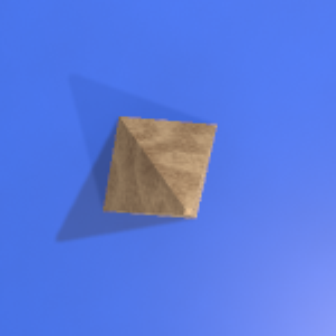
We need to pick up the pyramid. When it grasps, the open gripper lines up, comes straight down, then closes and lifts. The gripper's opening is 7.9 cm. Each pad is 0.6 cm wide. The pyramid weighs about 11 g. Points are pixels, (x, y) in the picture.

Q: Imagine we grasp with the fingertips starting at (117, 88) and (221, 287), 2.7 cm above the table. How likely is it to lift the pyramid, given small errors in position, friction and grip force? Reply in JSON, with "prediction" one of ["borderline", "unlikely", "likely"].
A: {"prediction": "borderline"}
